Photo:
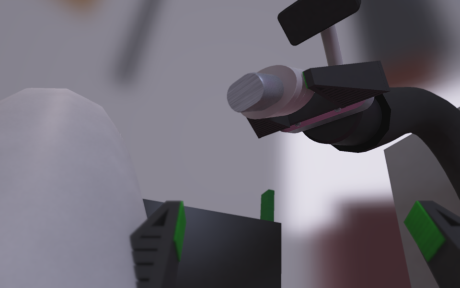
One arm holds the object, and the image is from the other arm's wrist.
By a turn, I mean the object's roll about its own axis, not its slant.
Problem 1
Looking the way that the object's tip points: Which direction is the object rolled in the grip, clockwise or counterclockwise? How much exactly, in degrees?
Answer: 7° clockwise

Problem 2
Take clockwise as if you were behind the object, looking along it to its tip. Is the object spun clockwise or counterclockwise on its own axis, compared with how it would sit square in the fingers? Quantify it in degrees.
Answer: 7° clockwise

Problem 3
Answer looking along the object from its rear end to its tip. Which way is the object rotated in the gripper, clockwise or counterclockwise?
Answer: Clockwise

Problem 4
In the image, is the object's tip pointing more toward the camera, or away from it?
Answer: Toward

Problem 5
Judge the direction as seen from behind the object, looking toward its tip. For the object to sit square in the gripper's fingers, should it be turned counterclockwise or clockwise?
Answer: Counterclockwise
